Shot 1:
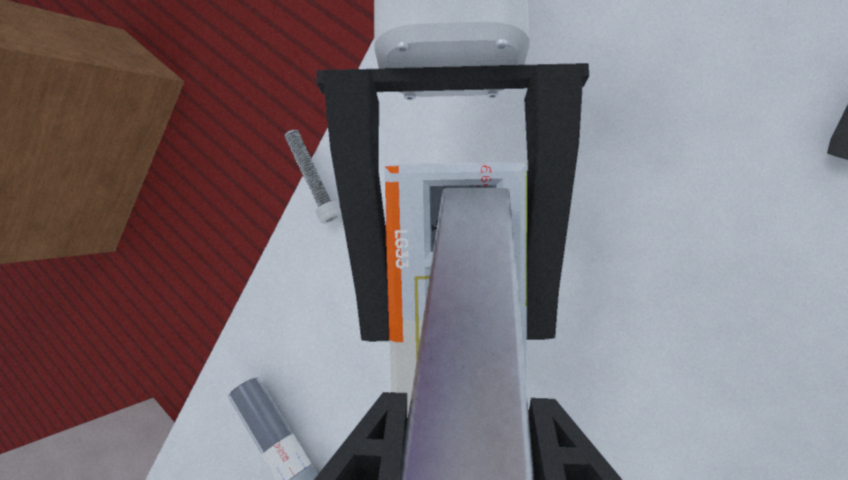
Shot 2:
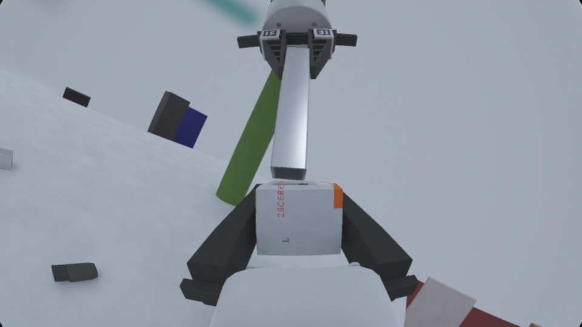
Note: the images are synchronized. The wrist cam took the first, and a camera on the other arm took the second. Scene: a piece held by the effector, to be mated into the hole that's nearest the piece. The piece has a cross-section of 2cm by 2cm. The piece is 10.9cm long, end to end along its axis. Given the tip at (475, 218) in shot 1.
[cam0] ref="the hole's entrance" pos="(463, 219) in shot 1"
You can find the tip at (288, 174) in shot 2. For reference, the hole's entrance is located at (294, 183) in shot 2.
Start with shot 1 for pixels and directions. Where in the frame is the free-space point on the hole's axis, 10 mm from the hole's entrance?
(464, 223)
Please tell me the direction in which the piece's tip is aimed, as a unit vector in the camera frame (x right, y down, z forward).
[0.09, -0.49, 0.87]
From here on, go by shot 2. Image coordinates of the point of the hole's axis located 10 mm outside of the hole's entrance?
(294, 166)
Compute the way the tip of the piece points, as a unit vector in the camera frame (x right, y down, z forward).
[-0.07, 0.91, -0.40]
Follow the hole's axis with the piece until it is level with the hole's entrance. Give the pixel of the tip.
(288, 184)
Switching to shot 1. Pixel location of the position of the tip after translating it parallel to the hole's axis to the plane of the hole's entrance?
(474, 216)
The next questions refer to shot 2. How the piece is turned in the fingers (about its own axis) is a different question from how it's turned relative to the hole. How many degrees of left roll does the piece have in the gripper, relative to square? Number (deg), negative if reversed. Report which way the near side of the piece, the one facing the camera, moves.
-3
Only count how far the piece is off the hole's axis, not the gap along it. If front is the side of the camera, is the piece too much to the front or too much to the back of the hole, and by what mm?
Too much to the front, 1.0 mm.
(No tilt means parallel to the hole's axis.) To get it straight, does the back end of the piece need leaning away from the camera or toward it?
Toward the camera
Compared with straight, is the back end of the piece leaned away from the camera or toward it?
Away from the camera
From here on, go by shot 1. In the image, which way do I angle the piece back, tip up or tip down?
Tip down
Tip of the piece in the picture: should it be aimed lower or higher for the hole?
lower
